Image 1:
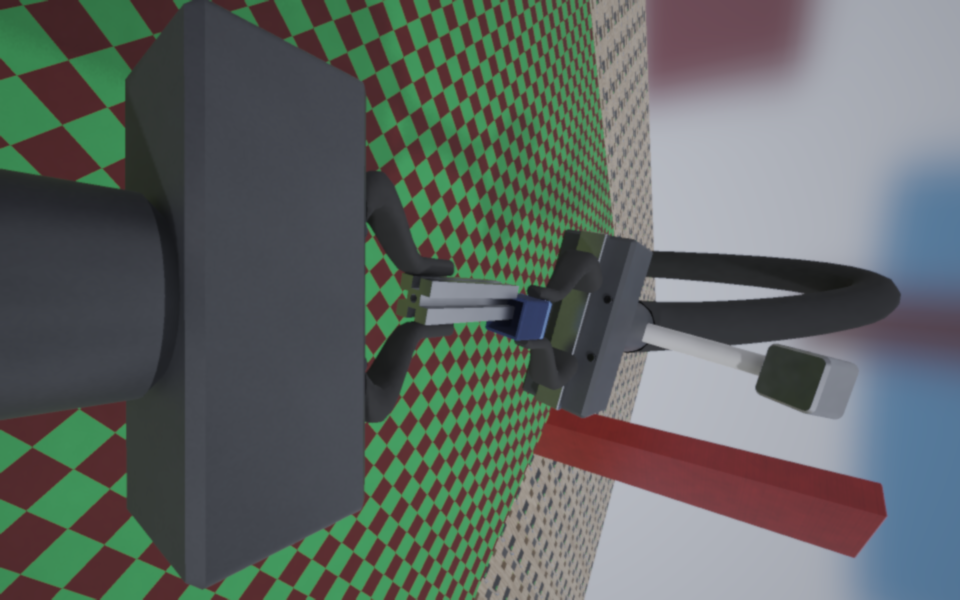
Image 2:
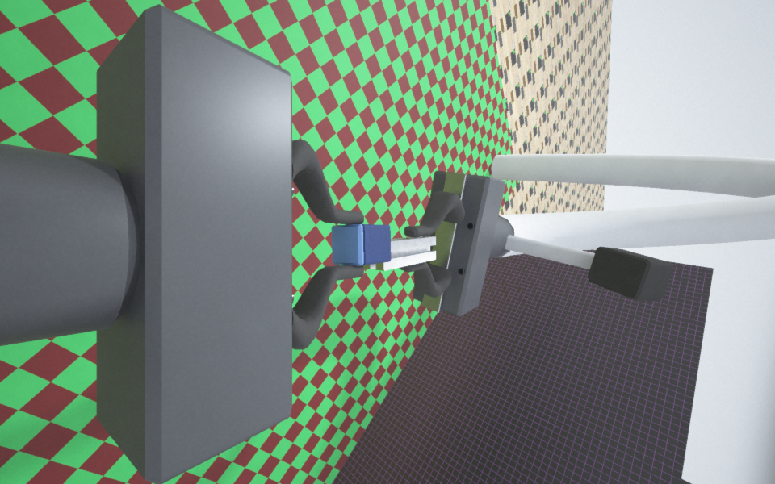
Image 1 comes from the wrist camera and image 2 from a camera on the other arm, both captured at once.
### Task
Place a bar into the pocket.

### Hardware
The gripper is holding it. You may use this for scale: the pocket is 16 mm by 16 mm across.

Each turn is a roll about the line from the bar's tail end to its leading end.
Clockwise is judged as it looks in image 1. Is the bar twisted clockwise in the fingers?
yes
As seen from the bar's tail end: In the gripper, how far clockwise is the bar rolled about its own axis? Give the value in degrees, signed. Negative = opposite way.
13
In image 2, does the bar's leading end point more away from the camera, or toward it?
toward
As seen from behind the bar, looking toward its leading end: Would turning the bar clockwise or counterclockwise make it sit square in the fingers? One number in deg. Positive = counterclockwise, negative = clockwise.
13
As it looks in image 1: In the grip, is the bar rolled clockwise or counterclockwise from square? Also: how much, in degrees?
13 deg clockwise
